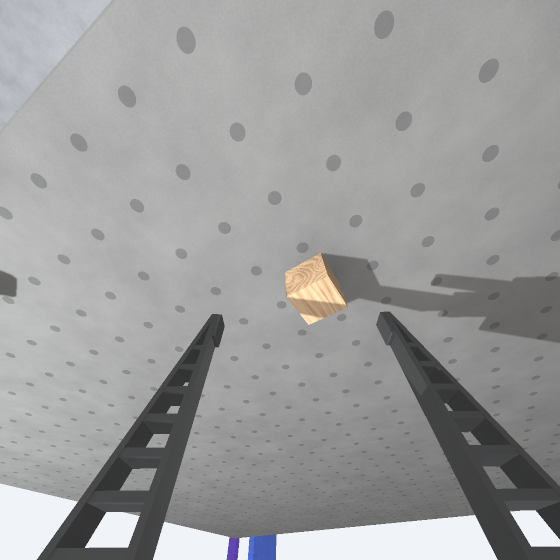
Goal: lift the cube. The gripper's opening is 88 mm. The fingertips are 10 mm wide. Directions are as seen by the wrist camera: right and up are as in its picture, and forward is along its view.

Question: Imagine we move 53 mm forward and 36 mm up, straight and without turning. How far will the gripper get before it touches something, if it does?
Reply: About 55 mm
